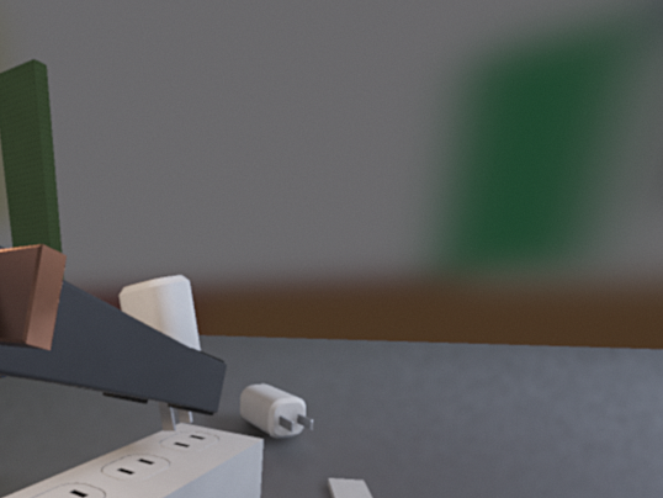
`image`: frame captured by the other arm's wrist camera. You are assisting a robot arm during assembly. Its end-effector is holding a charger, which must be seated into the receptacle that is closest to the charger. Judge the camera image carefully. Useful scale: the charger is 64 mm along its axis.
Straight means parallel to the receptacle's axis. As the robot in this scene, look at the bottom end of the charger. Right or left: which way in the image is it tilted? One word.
right
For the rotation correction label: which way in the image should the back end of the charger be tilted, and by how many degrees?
Right, 9°
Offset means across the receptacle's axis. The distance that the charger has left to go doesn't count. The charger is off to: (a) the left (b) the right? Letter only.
a
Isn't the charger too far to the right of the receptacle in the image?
No
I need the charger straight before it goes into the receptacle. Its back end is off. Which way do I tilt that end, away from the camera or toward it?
Toward the camera.
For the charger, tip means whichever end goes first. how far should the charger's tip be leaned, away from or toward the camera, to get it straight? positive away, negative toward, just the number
+3°
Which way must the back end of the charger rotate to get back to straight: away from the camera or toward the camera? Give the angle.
Toward the camera, 3°
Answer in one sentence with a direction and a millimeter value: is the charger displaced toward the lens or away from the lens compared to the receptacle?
It is displaced 3.7 mm toward the lens.
